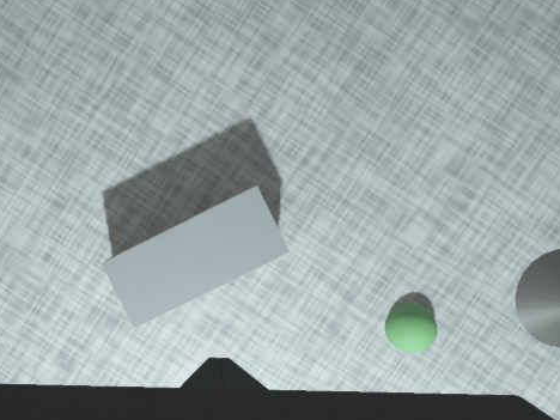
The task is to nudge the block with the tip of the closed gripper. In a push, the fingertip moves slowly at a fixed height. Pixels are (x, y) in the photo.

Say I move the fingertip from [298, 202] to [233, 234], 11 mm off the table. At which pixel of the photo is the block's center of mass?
[194, 254]

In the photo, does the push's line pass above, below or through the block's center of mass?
Through it

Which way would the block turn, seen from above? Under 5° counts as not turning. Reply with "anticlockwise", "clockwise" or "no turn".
no turn
